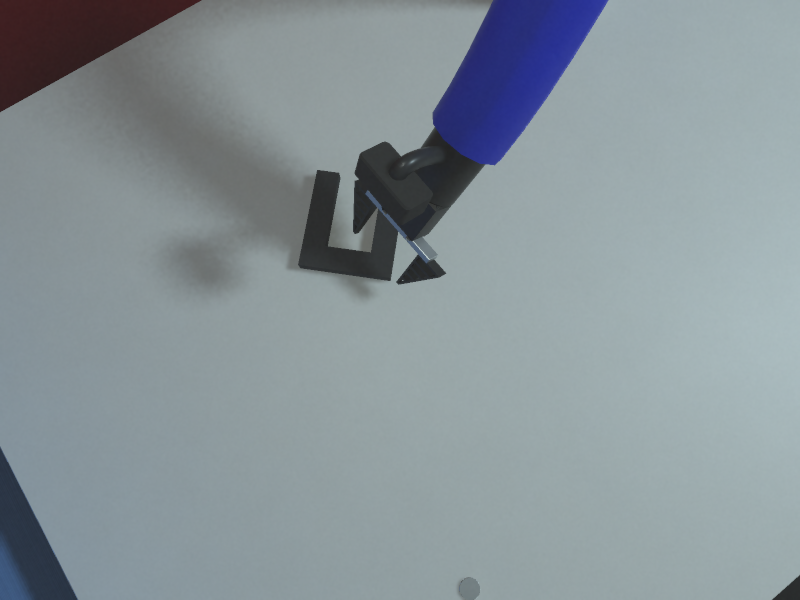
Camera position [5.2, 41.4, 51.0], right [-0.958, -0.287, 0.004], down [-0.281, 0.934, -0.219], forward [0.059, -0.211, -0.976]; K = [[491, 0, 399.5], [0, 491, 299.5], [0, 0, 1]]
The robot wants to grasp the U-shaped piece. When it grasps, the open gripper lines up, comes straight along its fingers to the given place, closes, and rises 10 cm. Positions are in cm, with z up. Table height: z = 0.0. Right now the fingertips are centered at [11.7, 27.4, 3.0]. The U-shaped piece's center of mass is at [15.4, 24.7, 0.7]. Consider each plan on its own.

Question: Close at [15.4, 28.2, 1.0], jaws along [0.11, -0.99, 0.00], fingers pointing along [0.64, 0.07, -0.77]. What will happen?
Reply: It's held firmly, and lifts cleanly.

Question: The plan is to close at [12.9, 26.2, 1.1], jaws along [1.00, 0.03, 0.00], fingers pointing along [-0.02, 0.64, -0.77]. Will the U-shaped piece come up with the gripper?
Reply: Yes

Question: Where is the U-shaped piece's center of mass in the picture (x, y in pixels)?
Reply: [352, 231]

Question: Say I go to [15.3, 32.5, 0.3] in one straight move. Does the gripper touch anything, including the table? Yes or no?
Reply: Yes

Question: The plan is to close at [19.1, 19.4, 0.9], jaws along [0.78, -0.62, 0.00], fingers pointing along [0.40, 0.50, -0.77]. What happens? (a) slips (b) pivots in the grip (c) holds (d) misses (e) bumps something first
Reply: a

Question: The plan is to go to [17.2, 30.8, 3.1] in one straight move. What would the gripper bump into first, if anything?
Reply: Nothing

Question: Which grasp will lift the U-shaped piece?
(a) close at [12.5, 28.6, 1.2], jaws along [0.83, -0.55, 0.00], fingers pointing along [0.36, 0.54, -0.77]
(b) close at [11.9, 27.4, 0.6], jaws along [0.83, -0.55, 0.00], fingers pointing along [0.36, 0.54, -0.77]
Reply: (b)

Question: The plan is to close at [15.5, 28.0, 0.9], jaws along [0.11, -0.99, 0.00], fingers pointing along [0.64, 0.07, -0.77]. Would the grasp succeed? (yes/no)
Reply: yes

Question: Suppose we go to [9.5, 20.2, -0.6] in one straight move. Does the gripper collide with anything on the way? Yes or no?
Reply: Yes

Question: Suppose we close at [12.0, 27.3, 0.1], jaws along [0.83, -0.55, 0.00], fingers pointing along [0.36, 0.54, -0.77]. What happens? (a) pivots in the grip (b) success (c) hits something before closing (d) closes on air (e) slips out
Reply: c
